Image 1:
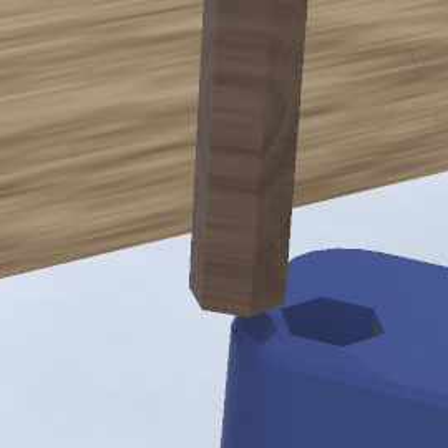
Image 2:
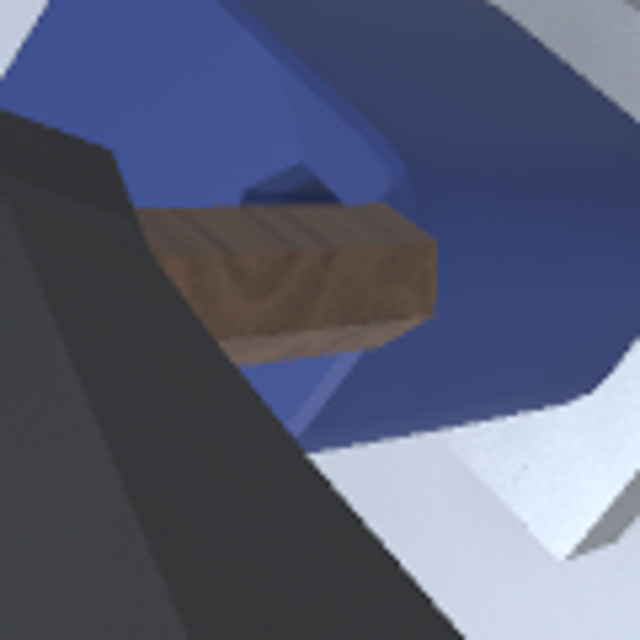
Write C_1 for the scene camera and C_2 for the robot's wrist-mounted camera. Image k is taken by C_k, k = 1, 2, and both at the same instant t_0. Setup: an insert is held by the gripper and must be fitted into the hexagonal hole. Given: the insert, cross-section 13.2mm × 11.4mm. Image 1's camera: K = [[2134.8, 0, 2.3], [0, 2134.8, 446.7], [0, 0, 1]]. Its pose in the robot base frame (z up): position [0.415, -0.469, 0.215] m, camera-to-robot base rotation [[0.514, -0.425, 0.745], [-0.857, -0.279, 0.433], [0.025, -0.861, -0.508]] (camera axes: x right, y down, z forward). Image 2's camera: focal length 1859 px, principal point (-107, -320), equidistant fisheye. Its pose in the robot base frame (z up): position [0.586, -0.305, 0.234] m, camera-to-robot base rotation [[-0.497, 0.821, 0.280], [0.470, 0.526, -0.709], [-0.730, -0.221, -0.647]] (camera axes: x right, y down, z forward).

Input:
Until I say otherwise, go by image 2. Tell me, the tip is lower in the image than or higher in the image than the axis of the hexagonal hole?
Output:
lower
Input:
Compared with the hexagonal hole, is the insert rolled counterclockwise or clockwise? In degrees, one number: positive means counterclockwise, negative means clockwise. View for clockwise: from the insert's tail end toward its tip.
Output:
6.6
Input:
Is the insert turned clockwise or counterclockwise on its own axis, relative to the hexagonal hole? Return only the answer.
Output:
counterclockwise
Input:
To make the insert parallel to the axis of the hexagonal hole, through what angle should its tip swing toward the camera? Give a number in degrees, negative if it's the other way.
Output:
1.0
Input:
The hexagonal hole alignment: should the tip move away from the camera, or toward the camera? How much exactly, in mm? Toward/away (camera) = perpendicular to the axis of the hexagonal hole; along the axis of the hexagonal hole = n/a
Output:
away, 12.4 mm
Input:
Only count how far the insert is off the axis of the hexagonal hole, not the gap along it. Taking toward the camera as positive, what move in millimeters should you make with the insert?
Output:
-12.4 mm
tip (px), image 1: (236, 297)
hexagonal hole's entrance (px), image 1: (332, 321)
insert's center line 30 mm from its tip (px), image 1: (250, 82)
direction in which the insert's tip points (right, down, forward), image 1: [0.00, 0.87, 0.50]
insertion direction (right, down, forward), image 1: [-0.02, 0.86, 0.51]
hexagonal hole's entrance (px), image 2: (289, 237)
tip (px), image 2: (384, 275)
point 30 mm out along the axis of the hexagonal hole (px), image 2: (83, 238)
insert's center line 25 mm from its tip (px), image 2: (222, 288)
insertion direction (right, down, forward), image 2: [0.73, 0.22, 0.65]
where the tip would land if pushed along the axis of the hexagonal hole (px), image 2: (401, 274)
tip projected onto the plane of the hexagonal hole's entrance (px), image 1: (234, 316)
